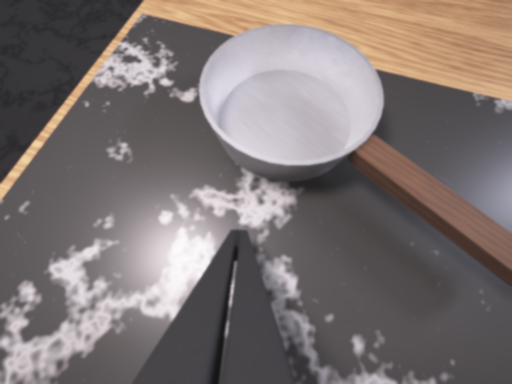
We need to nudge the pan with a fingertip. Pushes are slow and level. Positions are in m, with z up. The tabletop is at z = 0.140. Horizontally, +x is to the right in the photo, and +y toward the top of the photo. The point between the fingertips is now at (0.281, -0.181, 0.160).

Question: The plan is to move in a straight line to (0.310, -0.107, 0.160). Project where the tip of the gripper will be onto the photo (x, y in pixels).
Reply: (277, 144)

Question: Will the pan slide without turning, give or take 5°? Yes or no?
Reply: Yes

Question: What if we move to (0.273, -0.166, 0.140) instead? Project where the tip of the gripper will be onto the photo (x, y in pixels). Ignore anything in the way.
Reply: (229, 224)

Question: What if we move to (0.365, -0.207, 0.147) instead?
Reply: (359, 277)
